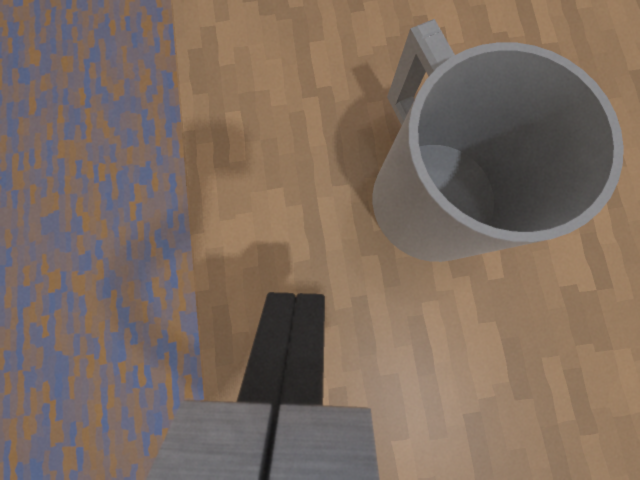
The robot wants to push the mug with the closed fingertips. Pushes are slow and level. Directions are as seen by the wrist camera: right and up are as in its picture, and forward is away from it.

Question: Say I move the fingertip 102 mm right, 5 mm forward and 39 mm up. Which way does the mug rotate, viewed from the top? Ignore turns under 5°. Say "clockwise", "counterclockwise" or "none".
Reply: counterclockwise
